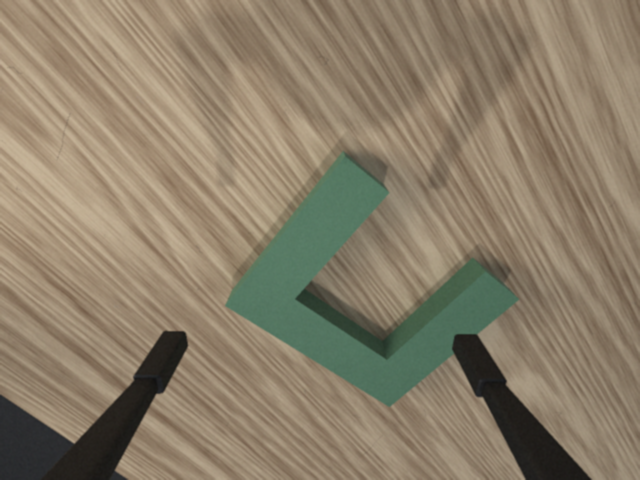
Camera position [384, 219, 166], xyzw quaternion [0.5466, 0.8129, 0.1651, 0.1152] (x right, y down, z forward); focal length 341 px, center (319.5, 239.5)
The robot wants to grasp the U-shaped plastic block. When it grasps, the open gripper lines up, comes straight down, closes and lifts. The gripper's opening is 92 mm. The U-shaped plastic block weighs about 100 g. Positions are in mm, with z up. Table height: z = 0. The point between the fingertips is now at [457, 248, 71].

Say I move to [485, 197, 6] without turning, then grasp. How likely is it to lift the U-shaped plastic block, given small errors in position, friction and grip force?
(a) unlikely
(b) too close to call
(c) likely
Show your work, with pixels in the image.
Open fingertips: [126, 266] and [299, 268]
Their height above the table: 6 mm
Way in: a finger hits the U-shaped plastic block at [299, 282].
Answer: a
